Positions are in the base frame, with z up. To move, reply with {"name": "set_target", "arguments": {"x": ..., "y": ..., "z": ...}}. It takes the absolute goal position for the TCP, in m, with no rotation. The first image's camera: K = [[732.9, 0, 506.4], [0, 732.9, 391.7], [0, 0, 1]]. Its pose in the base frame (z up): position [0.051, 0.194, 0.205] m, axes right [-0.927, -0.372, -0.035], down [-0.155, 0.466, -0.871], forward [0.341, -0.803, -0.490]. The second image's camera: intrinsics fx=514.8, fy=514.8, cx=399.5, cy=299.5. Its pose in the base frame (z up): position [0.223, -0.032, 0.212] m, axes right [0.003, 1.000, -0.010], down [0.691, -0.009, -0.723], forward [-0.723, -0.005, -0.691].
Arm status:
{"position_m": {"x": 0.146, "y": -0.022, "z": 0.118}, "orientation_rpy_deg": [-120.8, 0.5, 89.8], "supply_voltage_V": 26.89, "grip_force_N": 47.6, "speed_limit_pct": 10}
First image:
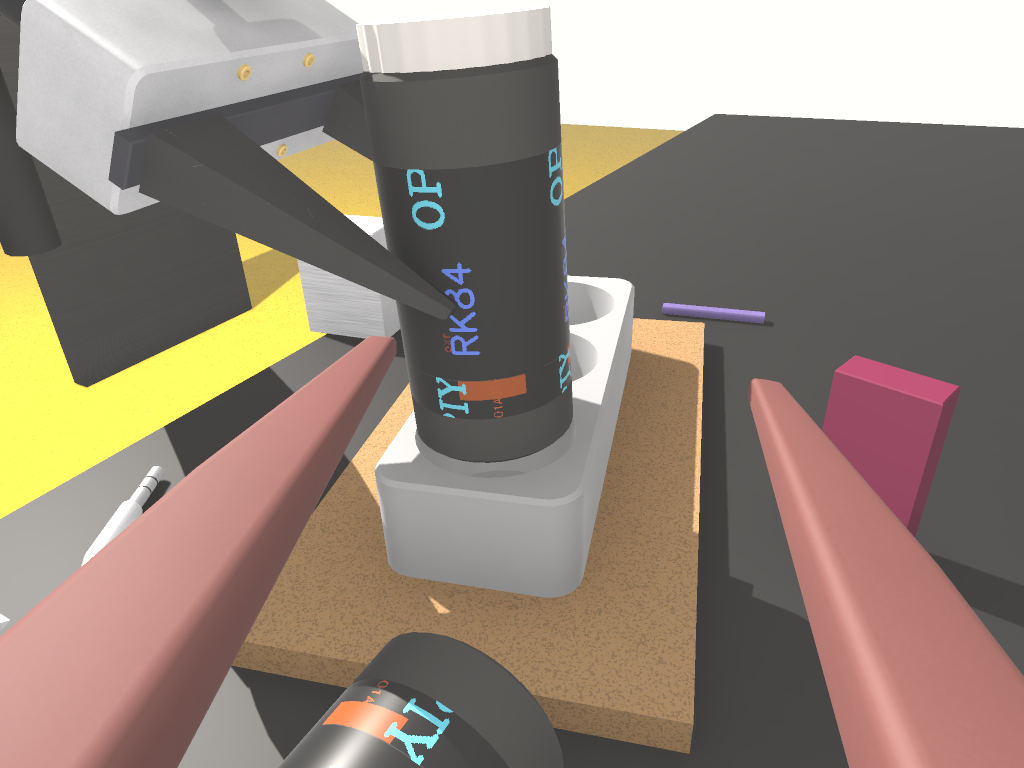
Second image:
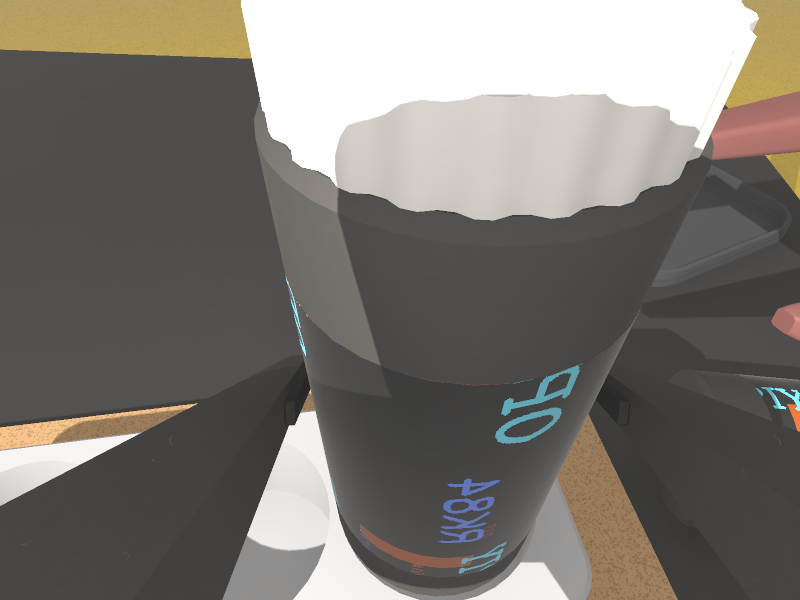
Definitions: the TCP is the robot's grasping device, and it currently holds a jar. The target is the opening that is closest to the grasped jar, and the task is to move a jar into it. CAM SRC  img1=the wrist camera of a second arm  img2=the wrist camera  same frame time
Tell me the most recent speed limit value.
10%

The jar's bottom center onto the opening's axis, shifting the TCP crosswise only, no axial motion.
{"name": "set_target", "arguments": {"x": 0.146, "y": -0.021, "z": 0.118}}

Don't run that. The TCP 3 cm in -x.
{"name": "set_target", "arguments": {"x": 0.116, "y": -0.022, "z": 0.118}}
